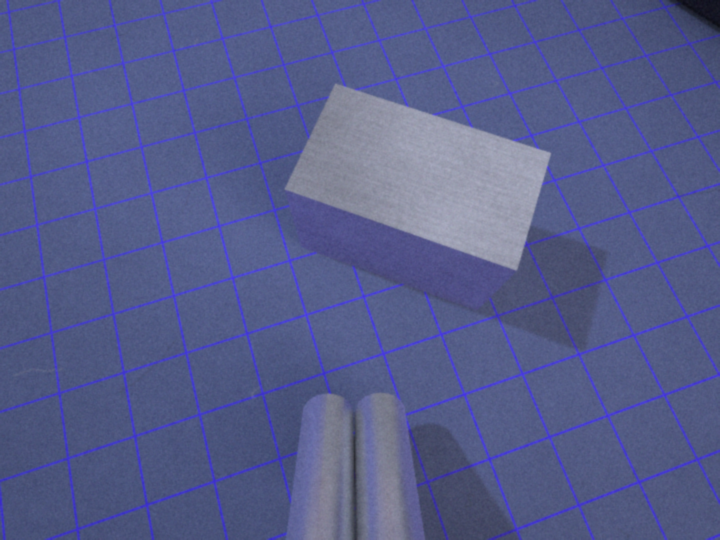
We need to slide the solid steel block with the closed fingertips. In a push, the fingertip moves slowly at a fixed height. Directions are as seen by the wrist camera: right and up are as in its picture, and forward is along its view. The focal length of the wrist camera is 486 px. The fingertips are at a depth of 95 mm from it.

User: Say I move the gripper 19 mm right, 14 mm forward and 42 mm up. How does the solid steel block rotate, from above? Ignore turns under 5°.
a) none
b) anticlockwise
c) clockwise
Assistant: b

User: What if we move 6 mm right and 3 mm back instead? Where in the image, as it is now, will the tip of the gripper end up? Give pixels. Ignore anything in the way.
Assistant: [388, 444]

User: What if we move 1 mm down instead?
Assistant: [354, 445]
